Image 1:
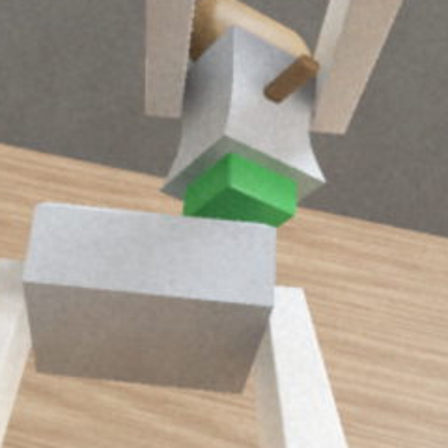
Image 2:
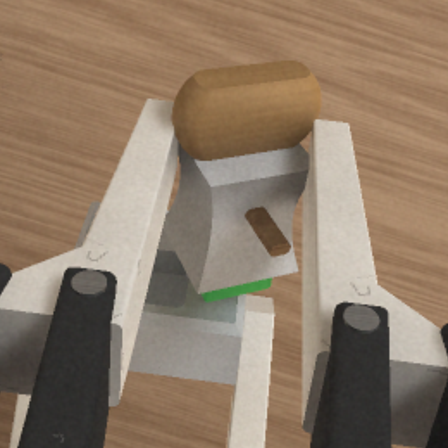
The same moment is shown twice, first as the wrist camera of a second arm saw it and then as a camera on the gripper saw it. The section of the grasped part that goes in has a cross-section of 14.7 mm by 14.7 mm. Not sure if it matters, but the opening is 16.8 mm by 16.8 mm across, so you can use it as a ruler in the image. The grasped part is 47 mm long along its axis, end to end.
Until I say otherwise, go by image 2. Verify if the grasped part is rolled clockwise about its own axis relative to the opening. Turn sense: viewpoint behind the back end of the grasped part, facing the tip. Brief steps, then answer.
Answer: Across its tip, its midline runs from (193, 278) to (254, 265)
Matched to the opening, that would run from (191, 267) to (257, 276)
So it's rolled about 28° anticlockwise
Answer: No

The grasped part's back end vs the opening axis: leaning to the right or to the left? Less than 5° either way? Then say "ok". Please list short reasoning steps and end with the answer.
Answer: Tip at (224, 272)
30 mm back along its center line: (241, 153)
If it were straight, that would be at (238, 152)
The difference has a component of 3.1 px to the right
At about 5.32 px/mm, that's 3.1 / 5.32 = 0.6 mm
Its back end leans asin(0.6 / 30) = 1° that way, so its tip points to the left
Answer: ok

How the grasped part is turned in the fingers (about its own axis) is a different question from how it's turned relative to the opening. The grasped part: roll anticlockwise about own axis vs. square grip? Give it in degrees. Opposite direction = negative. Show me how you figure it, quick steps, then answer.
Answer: Across its tip, its midline runs from (193, 278) to (254, 265)
Square in the fingers, that would run from (191, 267) to (257, 276)
So it's rolled about 28° anticlockwise
Answer: +28

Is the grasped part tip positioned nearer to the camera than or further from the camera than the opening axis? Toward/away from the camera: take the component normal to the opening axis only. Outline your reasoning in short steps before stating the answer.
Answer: Image 2: tip at (224, 272), opening at (150, 275)
Image 1: tip at (237, 218), opening at (144, 245)
Let g be the gap along the axis, d the offset away from image 2's camera, and s the offset to the right in image 2
s ≈ 15.5 mm
In image 2 it looks 1.2 mm out along the axis: 0.73 g + 0.68 d - 0.04 s = 1.2
In image 1 it looks 6.5 mm out along the axis: 0.86 g - 0.52 d - 0.03 s = 6.5
Solving: g = 5.9 mm, d = -3.6 mm
Answer: Nearer
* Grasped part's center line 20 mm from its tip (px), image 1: (244, 129)
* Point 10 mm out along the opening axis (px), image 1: (149, 198)
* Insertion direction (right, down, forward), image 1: [-0.10, 0.86, -0.50]
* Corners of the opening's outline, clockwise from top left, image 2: (119, 244), (193, 253), (183, 308), (103, 298)
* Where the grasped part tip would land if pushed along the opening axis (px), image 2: (222, 293)
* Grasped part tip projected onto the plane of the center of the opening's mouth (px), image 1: (236, 247)
